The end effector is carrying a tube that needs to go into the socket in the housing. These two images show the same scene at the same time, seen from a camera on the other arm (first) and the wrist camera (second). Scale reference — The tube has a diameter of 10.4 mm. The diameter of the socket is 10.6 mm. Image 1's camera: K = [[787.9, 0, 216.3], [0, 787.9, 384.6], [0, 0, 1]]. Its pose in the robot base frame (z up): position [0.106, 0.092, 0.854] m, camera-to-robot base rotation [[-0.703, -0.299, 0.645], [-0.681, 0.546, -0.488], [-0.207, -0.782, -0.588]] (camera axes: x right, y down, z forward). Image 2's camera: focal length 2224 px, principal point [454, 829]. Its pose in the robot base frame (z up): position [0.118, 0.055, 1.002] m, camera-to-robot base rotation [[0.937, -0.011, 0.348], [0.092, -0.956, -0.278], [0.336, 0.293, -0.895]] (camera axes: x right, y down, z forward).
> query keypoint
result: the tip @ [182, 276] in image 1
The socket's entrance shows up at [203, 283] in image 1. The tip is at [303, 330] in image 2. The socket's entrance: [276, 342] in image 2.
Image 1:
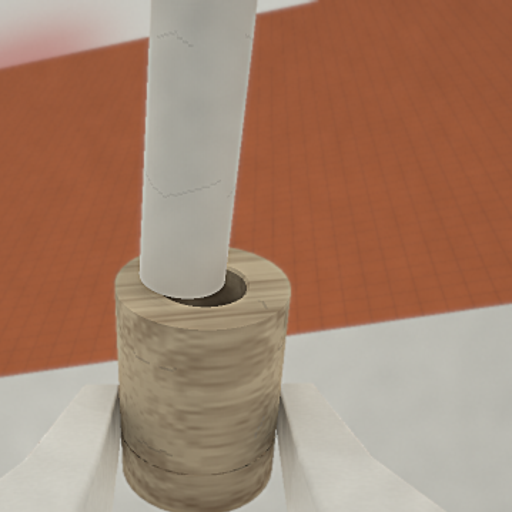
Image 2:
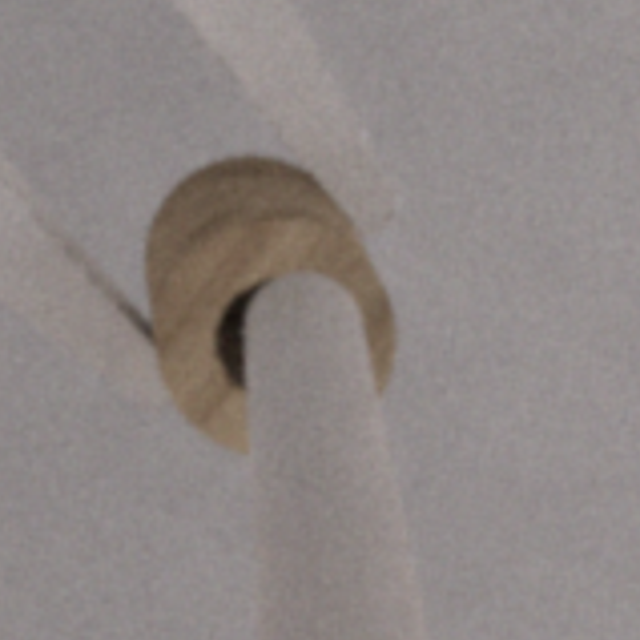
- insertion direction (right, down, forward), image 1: [-0.04, 0.81, 0.59]
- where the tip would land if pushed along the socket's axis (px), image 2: [302, 328]

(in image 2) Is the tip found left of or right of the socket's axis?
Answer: right
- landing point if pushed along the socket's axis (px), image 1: [182, 280]

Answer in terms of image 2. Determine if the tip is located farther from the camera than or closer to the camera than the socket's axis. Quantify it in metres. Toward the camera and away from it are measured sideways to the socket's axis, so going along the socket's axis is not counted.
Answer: 0.000 m
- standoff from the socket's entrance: 0.001 m
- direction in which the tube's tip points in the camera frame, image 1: [-0.10, 0.79, 0.61]
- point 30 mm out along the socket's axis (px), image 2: [310, 447]

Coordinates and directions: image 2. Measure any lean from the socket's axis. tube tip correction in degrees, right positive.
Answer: -4

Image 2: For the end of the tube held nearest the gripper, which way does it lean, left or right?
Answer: left
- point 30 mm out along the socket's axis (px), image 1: [211, 13]

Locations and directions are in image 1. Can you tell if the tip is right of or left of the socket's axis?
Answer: left

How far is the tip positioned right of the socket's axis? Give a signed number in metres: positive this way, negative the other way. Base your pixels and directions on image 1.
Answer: -0.003
